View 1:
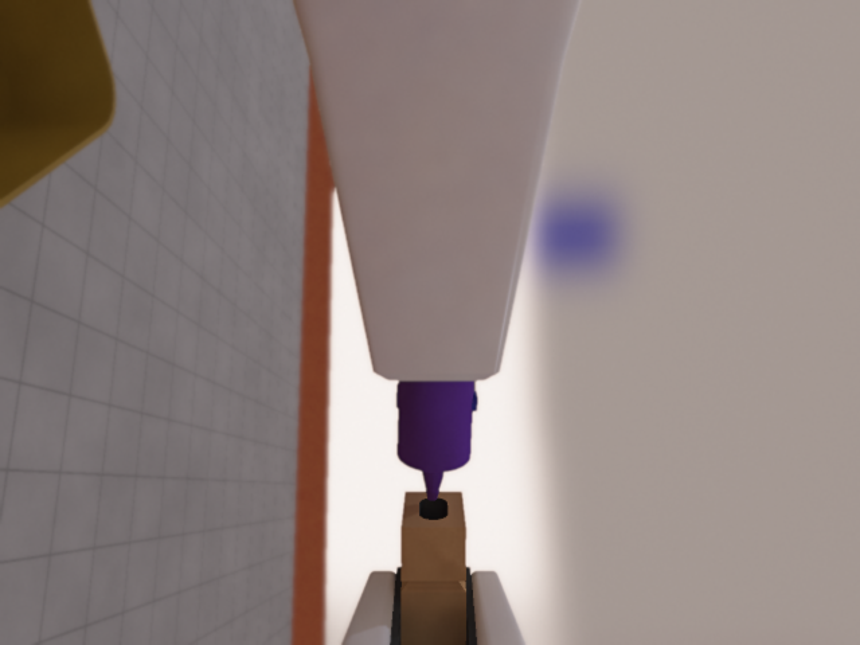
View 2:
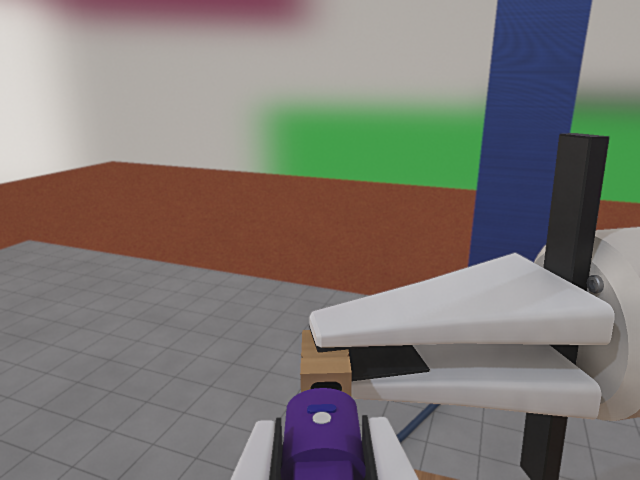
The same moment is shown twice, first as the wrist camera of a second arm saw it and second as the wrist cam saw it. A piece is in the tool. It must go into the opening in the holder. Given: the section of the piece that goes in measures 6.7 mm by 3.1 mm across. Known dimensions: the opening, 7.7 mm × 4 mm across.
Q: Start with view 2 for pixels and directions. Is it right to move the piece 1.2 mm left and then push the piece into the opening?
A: No. That move goes the wrong way. Swing the piece's tail end 2° to the far side, pivoting on its tip. Shift the piece 1.2 mm right. Then guide it straight in.
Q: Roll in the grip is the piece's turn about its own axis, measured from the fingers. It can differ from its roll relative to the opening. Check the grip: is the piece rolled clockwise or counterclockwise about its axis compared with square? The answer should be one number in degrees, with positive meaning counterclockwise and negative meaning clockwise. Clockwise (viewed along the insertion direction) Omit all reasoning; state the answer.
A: 0
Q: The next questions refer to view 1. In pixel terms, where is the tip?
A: [432, 496]
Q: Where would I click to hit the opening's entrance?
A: [433, 508]
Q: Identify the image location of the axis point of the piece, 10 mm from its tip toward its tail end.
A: [434, 428]
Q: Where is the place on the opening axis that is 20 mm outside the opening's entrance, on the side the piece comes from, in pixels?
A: [433, 367]
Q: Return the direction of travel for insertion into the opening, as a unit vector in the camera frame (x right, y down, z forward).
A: [0.00, 0.99, 0.12]
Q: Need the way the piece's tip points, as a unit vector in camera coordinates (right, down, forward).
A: [-0.04, 0.99, 0.12]
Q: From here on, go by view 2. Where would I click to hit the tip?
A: [321, 392]
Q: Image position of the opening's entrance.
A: [326, 388]
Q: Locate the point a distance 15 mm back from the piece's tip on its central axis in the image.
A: [322, 433]
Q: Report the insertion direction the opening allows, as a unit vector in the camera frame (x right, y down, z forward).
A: [-0.02, -0.29, 0.96]
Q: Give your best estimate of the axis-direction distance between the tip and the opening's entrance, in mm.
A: 1.2
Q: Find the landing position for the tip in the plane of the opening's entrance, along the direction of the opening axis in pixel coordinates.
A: [321, 389]
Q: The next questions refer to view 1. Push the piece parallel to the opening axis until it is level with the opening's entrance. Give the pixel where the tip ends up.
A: [432, 504]
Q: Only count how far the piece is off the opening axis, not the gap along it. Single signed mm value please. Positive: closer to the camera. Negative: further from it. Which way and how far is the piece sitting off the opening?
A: -1.2
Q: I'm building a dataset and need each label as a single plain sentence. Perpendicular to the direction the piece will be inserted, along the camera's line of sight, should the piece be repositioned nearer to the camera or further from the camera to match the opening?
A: It should be repositioned nearer to the camera.
